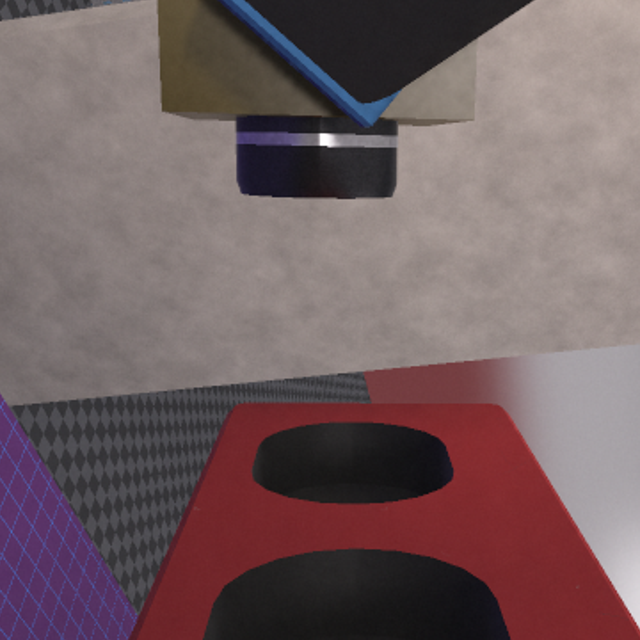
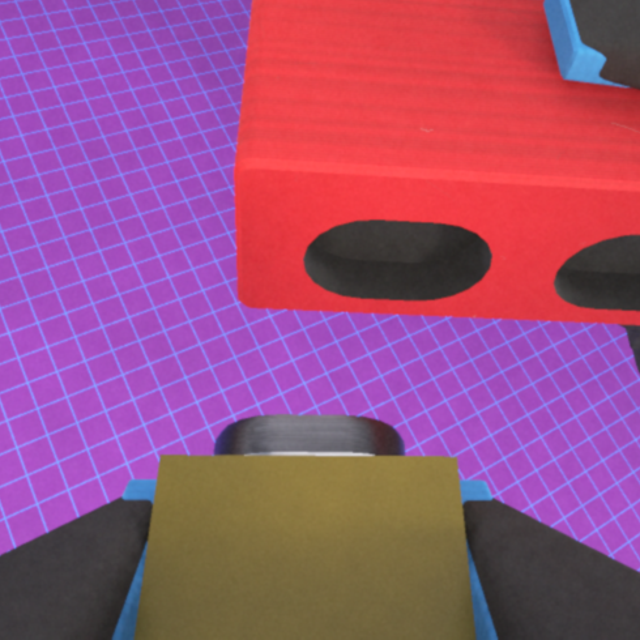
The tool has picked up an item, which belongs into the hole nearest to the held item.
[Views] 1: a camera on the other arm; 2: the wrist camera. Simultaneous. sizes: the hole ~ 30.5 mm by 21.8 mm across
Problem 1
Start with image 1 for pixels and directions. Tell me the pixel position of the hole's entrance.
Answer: (353, 457)
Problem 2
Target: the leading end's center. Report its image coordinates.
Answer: (316, 192)
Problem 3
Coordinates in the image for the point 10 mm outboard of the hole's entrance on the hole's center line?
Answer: (353, 370)
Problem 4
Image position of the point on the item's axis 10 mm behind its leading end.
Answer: (316, 104)
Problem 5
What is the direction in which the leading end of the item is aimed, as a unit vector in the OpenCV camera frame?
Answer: [-0.02, 0.97, 0.25]
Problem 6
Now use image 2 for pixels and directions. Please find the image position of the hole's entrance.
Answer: (397, 263)
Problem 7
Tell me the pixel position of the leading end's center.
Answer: (310, 440)
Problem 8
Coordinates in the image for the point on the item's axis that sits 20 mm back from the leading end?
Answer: (307, 592)
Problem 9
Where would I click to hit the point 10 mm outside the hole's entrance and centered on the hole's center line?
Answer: (401, 316)
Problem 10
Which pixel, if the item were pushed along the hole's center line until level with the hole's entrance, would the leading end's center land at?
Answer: (313, 274)
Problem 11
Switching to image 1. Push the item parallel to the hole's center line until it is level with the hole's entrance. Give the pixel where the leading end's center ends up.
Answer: (317, 425)
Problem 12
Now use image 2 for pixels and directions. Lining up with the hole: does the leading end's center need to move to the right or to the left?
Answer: Right
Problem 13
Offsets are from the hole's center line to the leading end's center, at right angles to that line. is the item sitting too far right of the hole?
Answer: no
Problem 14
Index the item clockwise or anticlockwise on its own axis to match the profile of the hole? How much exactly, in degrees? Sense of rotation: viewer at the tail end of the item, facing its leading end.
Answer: Clockwise, 3 degrees
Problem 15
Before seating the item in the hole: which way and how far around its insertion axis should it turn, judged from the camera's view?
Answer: clockwise 3°
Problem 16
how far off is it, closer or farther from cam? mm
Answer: farther, 2.7 mm
